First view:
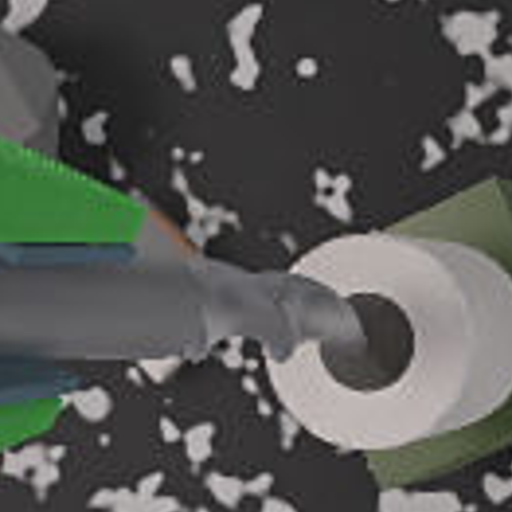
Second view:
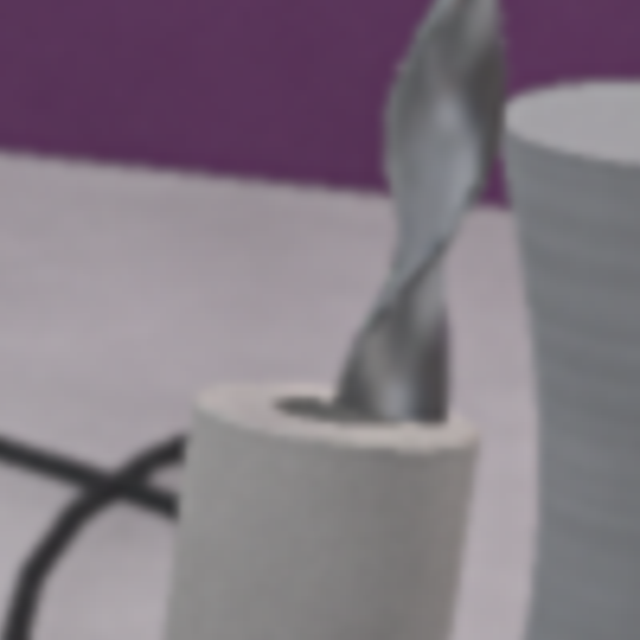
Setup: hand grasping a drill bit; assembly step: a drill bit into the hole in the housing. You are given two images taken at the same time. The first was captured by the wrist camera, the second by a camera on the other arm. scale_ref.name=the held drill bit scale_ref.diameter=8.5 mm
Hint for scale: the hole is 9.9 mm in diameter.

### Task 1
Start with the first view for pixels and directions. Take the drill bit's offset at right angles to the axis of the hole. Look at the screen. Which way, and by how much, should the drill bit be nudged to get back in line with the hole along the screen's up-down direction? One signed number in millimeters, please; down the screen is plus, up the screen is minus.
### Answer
+2 mm
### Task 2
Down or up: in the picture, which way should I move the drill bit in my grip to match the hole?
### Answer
down
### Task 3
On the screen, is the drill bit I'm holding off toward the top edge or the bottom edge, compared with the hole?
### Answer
top
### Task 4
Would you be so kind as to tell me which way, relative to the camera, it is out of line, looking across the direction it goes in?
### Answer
Away from the camera
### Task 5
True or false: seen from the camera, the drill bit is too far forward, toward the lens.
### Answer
False
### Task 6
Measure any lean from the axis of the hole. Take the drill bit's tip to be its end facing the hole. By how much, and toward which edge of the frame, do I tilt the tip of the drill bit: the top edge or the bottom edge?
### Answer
3° toward the top edge
